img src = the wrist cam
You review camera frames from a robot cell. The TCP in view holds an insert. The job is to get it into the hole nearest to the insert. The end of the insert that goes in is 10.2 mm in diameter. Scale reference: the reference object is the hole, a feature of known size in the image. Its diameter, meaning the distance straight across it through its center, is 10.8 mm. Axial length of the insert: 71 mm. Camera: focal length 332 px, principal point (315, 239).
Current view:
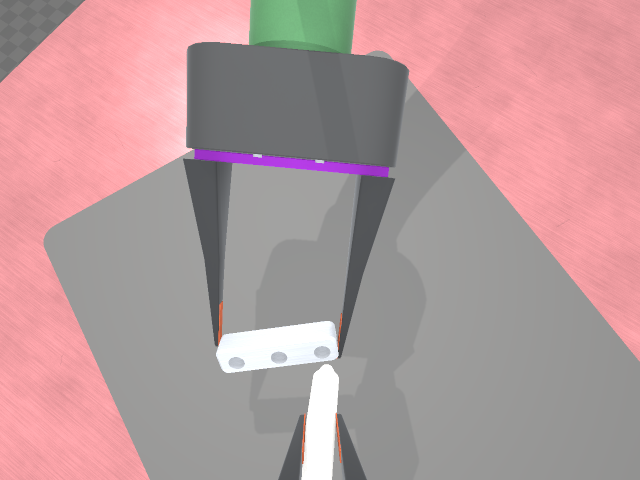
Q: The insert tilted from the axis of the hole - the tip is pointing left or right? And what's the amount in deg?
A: 7° right
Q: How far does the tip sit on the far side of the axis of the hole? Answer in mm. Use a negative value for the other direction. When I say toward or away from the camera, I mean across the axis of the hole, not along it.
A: +4.9
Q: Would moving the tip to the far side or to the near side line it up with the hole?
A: Near side
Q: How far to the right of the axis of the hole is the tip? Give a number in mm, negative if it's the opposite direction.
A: +2.8
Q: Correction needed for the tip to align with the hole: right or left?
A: Left
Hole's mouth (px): (322, 352)
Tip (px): (327, 368)
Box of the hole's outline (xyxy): [313, 346, 330, 358]
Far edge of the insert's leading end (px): (327, 371)
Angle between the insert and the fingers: 27°
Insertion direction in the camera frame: [-0.01, -0.45, 0.89]
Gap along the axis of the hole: 8.6 mm
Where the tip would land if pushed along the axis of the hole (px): (326, 357)
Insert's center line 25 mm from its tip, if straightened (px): (328, 403)
